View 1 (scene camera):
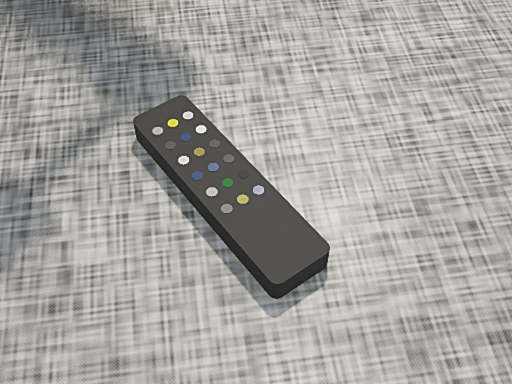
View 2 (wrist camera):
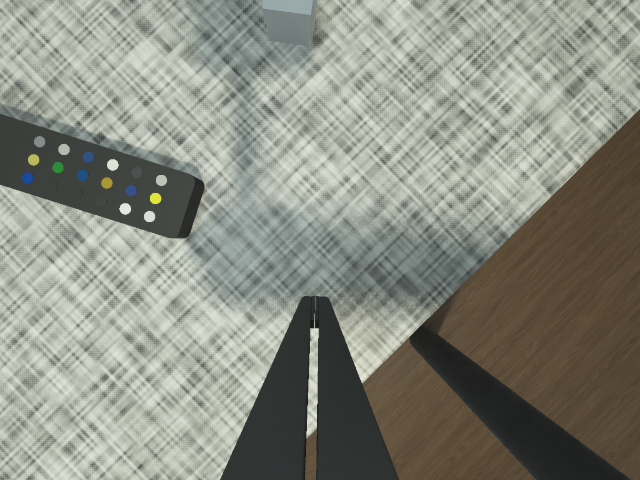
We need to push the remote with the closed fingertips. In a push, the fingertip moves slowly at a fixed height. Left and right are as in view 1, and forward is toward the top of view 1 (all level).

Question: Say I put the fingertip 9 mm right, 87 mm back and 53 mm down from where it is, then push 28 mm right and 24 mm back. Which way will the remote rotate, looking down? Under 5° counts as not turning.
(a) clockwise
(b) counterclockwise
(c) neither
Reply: c
